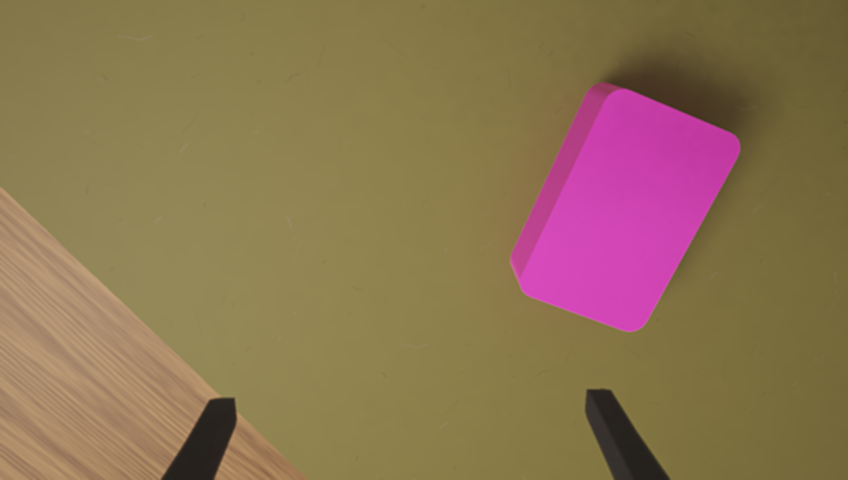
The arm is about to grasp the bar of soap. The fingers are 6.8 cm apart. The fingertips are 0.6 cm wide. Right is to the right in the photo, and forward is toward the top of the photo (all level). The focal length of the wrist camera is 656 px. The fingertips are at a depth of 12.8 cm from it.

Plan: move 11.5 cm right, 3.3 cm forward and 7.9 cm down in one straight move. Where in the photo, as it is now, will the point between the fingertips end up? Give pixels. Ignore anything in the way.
(795, 152)

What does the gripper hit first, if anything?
Nothing
